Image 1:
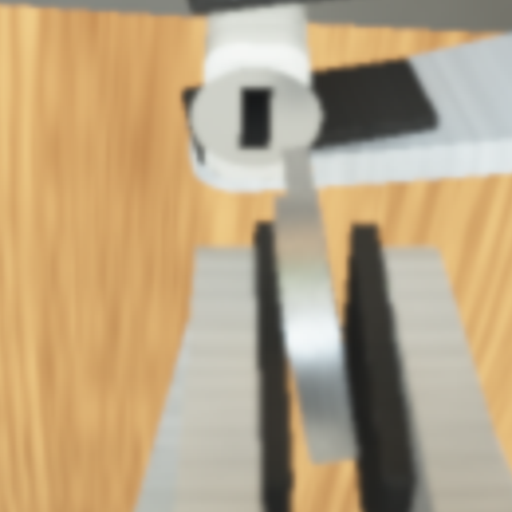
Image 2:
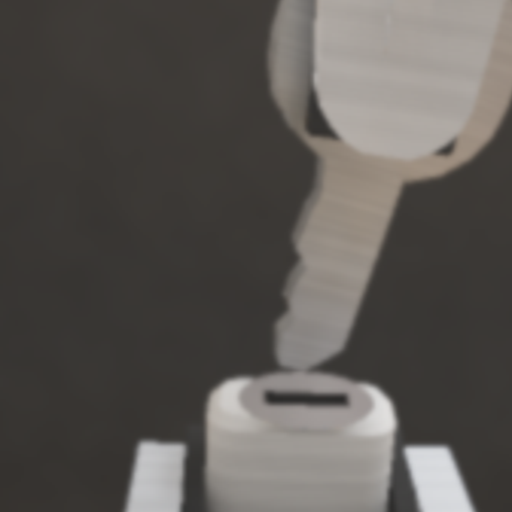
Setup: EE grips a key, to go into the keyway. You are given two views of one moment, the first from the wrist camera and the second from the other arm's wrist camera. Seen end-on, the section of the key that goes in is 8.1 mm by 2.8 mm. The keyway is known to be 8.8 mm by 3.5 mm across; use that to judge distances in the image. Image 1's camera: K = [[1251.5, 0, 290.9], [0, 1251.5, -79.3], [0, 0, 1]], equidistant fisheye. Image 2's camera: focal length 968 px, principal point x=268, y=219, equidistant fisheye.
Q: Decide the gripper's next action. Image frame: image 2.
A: Swing the key's tail end 15 degrees to the left, pivoting on its tip. Roll it 10 degrees clockwise, as seen from its tail end. Move the key 1.8 mm to the right and 4.7 mm away from the viewer. Then slide it straight in.

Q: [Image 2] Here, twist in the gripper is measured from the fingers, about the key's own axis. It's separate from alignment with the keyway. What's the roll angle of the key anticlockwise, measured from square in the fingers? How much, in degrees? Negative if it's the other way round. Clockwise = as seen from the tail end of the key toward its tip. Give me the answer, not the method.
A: 10
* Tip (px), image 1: x=299, y=168
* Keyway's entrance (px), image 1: x=255, y=118
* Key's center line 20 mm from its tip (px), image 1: x=309, y=262
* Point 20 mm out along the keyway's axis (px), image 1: x=257, y=247
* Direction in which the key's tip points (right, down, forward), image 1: [-0.04, -0.25, 0.97]
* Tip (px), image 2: x=290, y=362
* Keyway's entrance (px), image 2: x=306, y=399
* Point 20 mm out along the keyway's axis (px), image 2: x=318, y=209
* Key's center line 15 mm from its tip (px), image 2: x=341, y=217
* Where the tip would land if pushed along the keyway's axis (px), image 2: x=287, y=418
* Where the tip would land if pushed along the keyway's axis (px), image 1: x=297, y=133
